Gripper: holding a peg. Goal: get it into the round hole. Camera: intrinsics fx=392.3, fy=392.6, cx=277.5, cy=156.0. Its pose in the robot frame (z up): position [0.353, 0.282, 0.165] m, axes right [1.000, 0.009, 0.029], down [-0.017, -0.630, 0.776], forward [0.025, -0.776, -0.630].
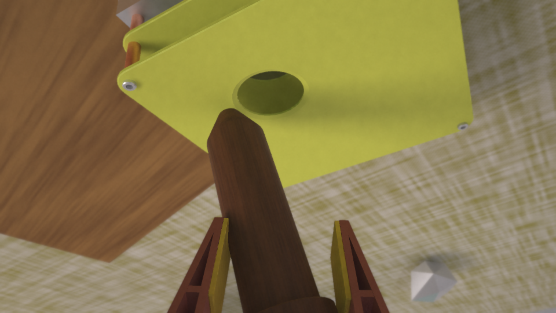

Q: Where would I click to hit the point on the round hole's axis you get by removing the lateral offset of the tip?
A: (272, 105)

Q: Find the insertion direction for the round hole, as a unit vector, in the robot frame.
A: [-0.07, 0.13, -0.99]

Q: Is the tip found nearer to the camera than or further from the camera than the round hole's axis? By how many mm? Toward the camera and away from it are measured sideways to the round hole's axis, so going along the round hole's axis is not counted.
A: Further, 5 mm

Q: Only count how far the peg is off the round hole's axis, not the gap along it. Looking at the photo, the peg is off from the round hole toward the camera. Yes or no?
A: No

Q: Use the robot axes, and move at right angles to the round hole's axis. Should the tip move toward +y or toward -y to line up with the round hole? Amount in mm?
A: +y, 5 mm

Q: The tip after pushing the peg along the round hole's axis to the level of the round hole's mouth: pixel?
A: (228, 107)

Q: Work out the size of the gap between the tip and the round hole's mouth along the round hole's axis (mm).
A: 5 mm

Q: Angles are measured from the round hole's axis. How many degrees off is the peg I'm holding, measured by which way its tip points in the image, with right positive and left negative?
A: -9.9°

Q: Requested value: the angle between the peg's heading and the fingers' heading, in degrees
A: 25.8°

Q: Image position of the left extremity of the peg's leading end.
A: (218, 118)

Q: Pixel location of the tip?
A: (229, 116)

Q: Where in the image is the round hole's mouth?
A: (271, 96)

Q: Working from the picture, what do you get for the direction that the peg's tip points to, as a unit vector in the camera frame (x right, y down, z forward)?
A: [-0.27, -0.76, 0.59]

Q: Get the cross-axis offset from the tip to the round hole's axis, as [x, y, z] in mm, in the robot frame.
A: [17.4, 5.1, -0.6]

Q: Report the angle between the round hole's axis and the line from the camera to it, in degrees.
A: 50.0°

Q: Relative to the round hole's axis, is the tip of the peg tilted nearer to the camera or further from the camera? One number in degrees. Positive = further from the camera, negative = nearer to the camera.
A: 6.7

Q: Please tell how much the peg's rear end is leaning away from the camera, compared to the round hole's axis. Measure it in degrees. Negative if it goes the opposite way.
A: -6.7
